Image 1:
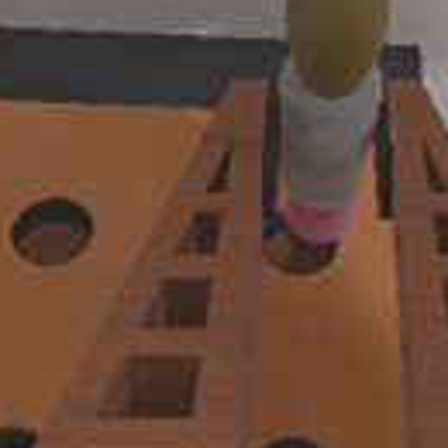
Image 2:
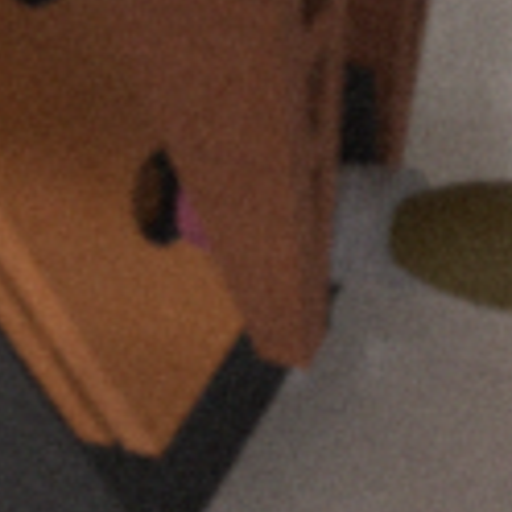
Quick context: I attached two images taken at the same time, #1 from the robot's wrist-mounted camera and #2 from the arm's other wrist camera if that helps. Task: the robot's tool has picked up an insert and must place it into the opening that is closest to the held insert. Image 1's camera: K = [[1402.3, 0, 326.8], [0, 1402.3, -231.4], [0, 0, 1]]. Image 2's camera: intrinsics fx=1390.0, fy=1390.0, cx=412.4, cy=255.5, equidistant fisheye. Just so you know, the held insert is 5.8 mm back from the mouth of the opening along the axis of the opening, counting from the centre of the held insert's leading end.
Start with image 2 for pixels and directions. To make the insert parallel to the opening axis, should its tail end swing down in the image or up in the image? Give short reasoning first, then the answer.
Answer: Tip at [201, 205]
20 mm back along its center line: [421, 233]
If it were straight, that would be at [417, 223]
The difference has a component of 10.1 px down in the image
At about 13.74 px/mm, that's 10.1 / 13.74 = 0.7 mm
Its tail end leans asin(0.7 / 20) = 2° that way, so its tip points up in the image
So: Up
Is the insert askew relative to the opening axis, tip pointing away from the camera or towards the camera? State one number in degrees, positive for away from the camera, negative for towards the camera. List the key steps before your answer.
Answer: If it were straight, the insert would be seen about 51° from end-on
It's seen about 53° from end-on
Its tail end leans 53 - 51 = 2° away from the camera, so its tip points towards the camera
So: -2
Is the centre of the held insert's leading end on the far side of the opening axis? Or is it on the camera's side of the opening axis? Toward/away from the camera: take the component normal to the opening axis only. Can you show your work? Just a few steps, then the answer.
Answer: Image 2: tip at [201, 205], opening at [165, 197]
Image 1: tip at [318, 215], opening at [297, 240]
Let g be the gap along the axis, d the offset away from image 2's camera, and s the offset downward in image 2
s ≈ 0.4 mm
In image 2 it looks 3.0 mm out along the axis: 0.77 g + 0.64 d = 3.0
In image 1 it looks 1.9 mm across the axis (right is positive): -0.73 d + 0.68 s = 1.9
Solving: g = 5.7 mm, d = -2.2 mm
So: Camera's side
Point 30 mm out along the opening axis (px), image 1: [314, 32]
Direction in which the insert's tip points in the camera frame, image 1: [-0.06, 0.84, 0.53]
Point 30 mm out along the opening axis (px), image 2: [483, 223]
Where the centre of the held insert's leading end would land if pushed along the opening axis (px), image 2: [148, 201]
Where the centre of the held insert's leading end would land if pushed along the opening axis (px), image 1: [315, 251]
